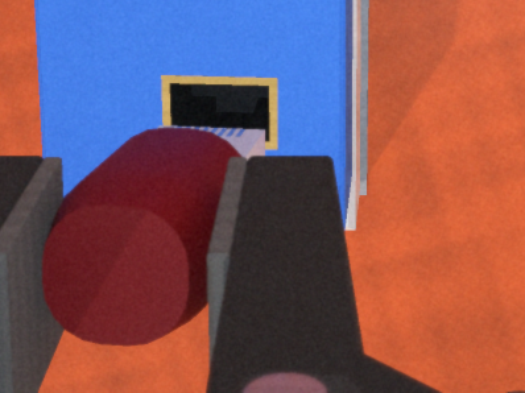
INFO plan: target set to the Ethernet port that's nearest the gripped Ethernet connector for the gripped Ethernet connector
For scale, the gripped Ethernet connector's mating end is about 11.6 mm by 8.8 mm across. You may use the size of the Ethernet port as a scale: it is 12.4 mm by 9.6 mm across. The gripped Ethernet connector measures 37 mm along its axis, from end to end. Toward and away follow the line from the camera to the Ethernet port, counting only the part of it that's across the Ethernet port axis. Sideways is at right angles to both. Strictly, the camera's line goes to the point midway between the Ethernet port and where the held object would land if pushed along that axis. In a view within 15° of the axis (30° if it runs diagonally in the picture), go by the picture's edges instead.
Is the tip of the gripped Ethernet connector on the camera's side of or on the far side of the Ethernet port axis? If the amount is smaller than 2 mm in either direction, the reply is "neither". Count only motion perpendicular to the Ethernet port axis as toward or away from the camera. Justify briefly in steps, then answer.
Tip at [212, 157], Ethernet port at [219, 112]
Gap along the axis ≈ 19.7 mm
Pushed straight in, it lands at [237, 92]
Its miss has a component of 25.1 px towards the camera
Scale that way ≈ 7.55 px/mm
Offset = 25.1 / 7.55 = 3.3 mm
Answer: Camera's side
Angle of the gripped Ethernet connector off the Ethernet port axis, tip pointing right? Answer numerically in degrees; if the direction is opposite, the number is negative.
6
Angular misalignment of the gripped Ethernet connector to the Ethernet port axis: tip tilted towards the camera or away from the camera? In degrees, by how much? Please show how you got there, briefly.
Tip at [212, 157]
30 mm back along its center line: [139, 245]
If it were straight, that would be at [156, 299]
The difference has a component of 41.4 px towards the camera
At about 10.58 px/mm, that's 41.4 / 10.58 = 3.9 mm
Its tail end leans asin(3.9 / 30) = 7° that way, so its tip points away from the camera
Answer: 7° away
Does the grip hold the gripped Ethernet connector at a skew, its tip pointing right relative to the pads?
Yes
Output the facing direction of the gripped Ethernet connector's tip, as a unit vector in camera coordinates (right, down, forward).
[0.11, -0.06, 0.99]
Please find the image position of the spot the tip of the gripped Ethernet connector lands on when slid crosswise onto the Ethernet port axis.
[191, 179]
